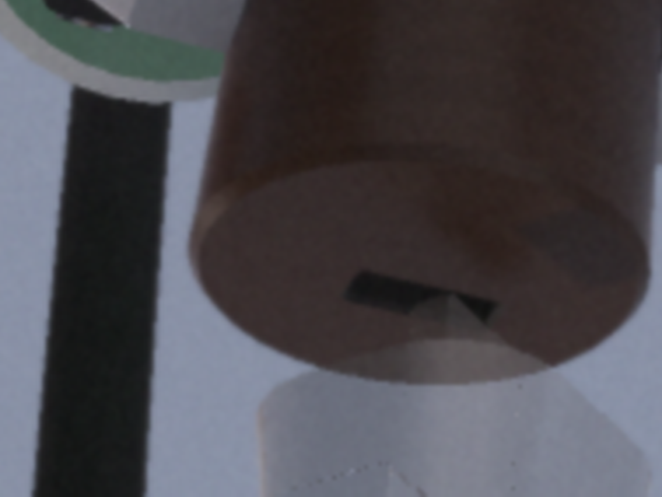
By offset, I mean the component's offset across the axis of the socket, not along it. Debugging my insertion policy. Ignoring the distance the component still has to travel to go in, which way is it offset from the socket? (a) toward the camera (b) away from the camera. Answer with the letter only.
a
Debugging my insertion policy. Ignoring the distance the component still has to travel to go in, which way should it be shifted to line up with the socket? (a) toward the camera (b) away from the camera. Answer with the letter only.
b
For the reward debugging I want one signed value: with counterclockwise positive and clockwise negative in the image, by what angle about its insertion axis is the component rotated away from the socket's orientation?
-38°
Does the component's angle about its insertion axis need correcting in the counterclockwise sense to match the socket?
Yes.
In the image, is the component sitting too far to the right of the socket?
Yes
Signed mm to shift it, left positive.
2.9 mm
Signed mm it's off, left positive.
-2.9 mm
